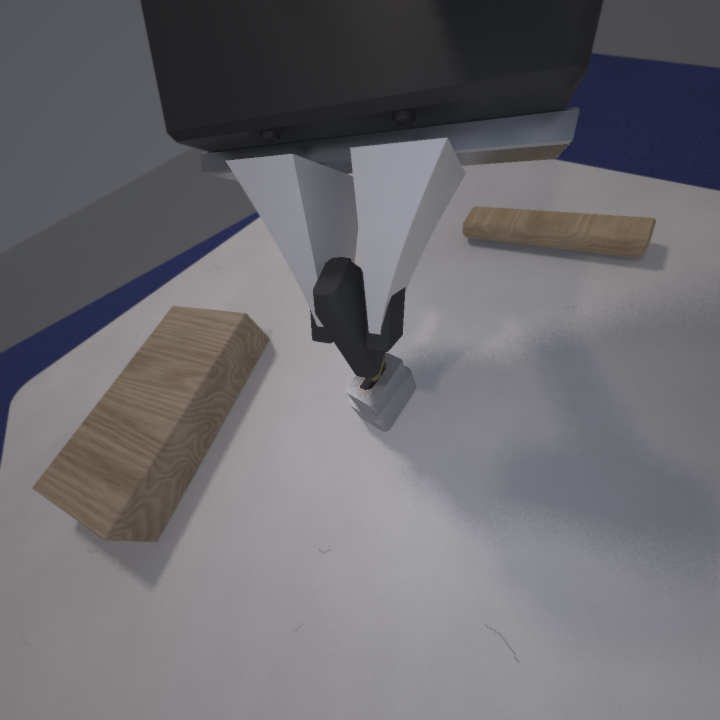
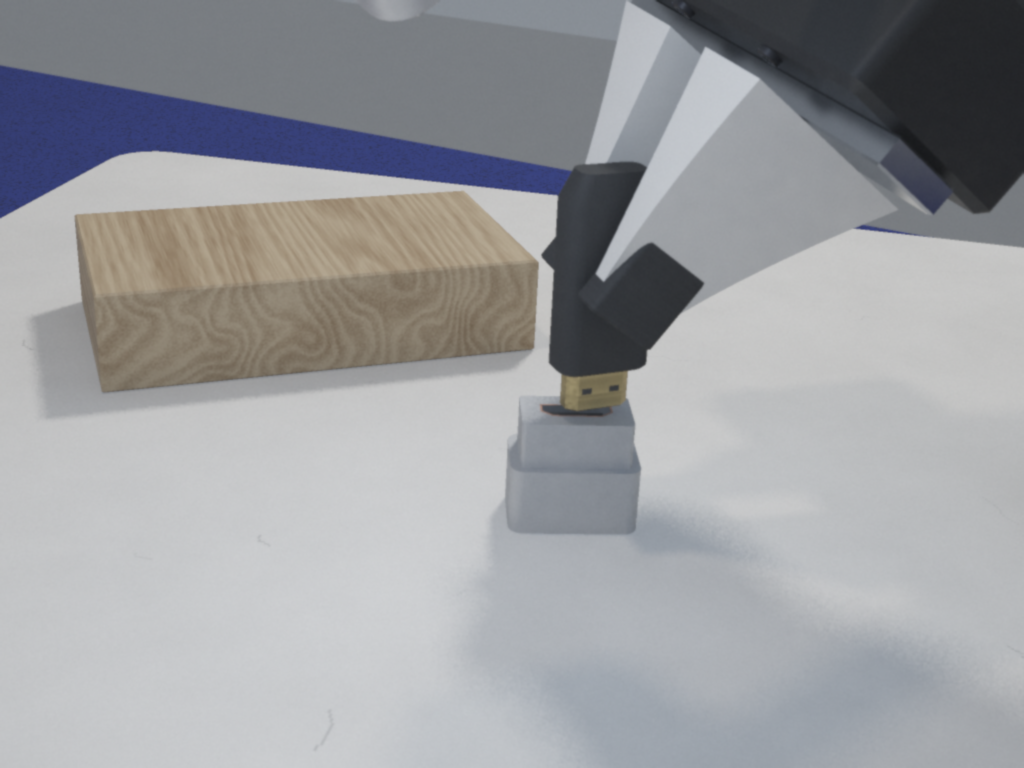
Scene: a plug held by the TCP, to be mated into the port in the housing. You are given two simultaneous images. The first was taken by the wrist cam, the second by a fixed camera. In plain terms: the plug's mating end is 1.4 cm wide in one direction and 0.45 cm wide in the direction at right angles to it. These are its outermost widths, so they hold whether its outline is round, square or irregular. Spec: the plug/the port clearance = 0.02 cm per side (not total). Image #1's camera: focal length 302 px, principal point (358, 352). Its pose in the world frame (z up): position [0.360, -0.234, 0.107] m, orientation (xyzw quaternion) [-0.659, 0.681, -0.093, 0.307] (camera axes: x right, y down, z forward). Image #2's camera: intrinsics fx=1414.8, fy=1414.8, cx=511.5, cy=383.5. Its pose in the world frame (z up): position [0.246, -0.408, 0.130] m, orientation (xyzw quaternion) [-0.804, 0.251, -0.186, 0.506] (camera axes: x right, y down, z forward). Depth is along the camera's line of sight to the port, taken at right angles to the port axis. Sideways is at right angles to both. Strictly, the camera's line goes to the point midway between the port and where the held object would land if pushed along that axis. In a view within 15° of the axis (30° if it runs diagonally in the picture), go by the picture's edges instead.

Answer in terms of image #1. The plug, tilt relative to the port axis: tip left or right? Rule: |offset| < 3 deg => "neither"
neither
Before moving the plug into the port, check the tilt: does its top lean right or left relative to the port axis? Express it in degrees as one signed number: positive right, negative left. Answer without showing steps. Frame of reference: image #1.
-0.5
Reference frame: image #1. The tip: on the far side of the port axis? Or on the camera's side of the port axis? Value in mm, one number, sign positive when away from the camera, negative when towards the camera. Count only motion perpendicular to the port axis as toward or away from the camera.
2.0
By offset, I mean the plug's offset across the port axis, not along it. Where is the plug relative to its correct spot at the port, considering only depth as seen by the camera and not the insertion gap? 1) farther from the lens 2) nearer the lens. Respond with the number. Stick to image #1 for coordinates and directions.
1
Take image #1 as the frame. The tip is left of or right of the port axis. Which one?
right
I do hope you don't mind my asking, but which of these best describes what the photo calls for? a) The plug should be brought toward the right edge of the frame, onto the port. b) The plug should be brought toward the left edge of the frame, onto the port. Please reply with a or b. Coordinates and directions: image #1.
b
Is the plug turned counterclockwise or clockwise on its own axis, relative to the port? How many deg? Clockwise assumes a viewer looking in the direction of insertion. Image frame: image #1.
18.4 deg counterclockwise
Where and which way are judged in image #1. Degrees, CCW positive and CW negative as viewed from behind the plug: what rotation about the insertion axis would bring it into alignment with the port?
-18.4°
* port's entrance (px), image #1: (373, 375)
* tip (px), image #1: (377, 366)
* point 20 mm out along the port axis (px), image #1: (359, 349)
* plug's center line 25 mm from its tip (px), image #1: (359, 330)
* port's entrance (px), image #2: (576, 410)
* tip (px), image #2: (594, 404)
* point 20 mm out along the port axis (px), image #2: (582, 321)
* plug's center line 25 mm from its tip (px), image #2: (602, 291)
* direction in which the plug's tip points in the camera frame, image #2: [-0.04, 0.91, 0.41]
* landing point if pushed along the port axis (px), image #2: (594, 410)
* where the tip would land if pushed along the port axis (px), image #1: (378, 368)
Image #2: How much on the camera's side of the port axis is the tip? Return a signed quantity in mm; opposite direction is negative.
-0.6
